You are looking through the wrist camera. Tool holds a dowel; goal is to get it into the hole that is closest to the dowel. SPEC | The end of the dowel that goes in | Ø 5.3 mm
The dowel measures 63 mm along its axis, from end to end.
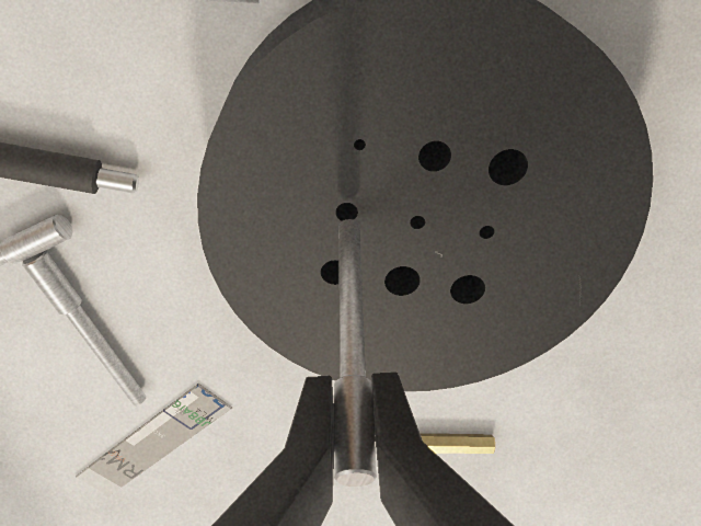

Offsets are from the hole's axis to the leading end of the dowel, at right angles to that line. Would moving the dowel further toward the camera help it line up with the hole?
Yes
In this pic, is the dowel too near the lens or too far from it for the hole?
Too far
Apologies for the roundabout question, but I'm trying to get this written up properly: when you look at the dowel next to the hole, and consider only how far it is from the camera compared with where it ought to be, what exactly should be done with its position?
Move it closer to the camera
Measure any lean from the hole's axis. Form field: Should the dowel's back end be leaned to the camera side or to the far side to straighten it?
The back end should be leaned 18° to the camera side.
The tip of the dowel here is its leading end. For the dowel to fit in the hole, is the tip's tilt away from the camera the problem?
No
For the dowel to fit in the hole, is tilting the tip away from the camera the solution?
Yes
